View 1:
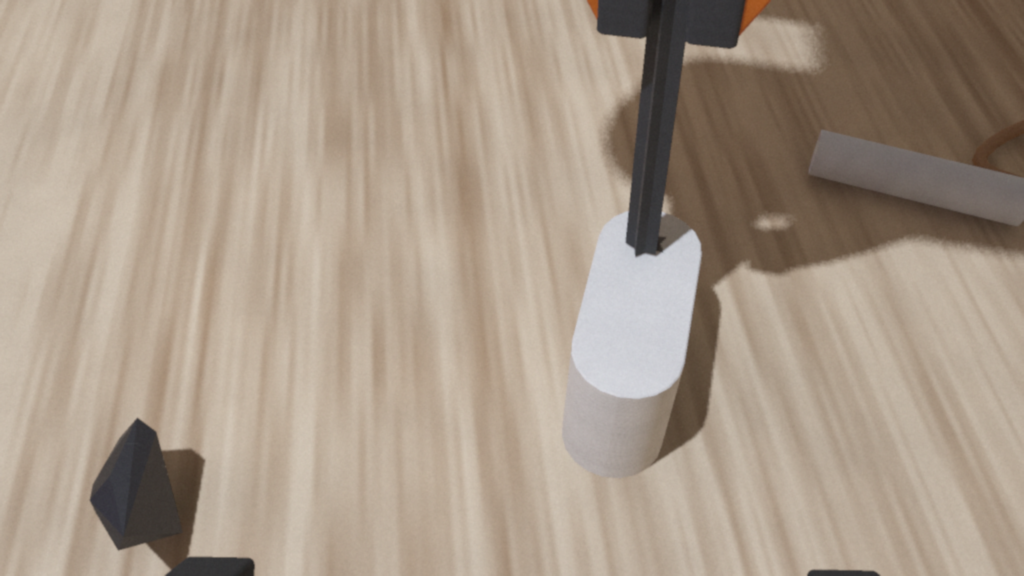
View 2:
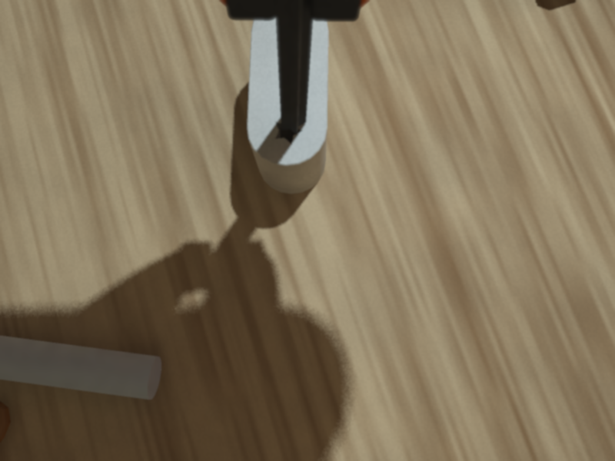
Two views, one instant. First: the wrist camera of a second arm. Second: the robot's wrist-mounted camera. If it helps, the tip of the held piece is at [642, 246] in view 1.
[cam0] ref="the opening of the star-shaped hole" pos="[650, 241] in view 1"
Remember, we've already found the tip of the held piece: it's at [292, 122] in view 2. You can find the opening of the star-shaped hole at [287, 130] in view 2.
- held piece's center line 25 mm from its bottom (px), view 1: [652, 166]
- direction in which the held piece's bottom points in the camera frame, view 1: [0.02, 0.65, 0.76]
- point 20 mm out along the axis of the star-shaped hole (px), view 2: [283, 103]
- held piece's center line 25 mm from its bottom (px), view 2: [292, 86]
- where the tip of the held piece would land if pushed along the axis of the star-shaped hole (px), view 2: [292, 123]
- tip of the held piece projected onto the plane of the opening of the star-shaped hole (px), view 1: [642, 247]
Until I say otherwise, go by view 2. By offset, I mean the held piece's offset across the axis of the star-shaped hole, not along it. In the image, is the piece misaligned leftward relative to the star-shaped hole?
No
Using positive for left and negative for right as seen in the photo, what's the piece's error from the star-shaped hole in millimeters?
-1.8 mm
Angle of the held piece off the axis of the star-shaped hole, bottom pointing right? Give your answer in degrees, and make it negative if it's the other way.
-3
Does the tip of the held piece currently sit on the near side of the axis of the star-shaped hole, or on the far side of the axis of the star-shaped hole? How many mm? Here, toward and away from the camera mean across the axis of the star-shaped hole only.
2.0 mm to the far side
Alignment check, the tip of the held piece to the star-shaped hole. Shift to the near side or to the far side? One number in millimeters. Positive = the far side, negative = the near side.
-2.0
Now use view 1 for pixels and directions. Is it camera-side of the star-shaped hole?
Yes.
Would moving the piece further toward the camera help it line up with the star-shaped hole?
No
